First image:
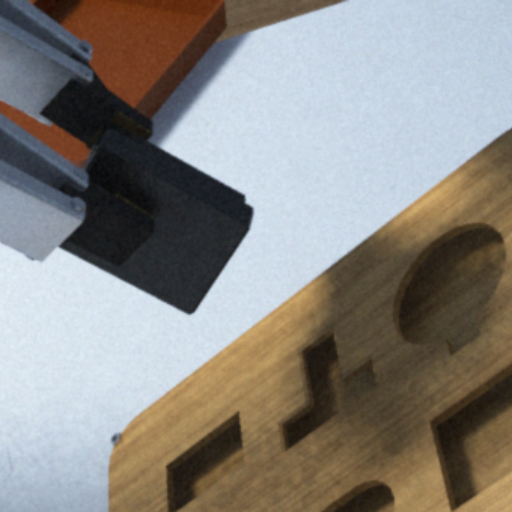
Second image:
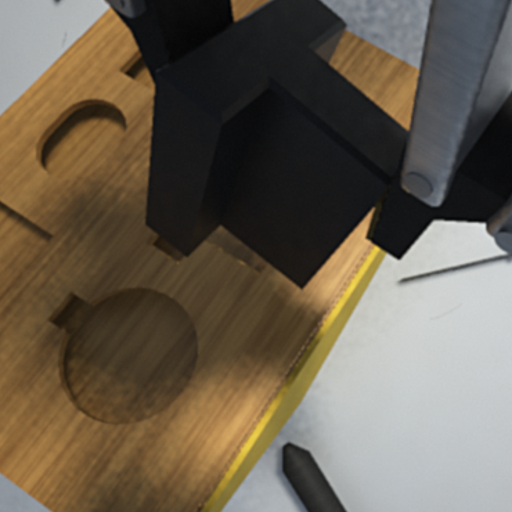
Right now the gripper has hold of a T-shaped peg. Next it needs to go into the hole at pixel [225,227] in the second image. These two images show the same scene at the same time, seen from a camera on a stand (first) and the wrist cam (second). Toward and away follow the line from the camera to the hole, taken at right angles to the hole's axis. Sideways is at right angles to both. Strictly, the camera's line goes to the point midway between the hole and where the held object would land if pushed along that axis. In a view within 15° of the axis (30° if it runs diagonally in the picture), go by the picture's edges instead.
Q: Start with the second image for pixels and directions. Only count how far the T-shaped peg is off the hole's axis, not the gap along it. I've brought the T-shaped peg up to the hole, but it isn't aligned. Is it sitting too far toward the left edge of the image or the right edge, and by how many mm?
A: The right edge, 9.4 mm
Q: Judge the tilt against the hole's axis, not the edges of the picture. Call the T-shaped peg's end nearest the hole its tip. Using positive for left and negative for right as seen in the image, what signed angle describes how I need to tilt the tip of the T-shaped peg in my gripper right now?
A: -22°
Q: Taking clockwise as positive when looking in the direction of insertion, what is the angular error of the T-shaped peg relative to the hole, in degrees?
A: 2°
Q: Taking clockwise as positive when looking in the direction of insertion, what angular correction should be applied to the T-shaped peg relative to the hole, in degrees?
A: -2°
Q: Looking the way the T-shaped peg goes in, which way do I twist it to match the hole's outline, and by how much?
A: Counterclockwise, 2°
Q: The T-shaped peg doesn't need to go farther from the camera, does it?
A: Yes, it does.
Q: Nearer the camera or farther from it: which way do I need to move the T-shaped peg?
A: Farther from it.
